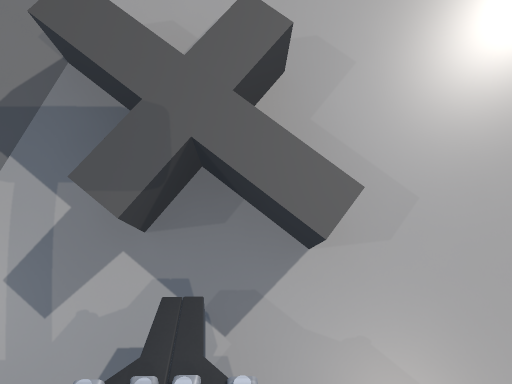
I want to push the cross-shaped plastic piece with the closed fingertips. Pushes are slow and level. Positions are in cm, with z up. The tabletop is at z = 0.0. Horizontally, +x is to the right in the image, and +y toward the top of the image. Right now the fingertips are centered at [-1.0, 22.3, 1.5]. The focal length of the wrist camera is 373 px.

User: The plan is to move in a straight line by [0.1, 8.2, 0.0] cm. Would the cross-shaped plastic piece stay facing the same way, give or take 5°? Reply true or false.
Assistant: true

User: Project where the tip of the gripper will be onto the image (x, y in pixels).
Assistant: [197, 91]

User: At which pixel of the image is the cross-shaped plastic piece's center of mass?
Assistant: [194, 115]
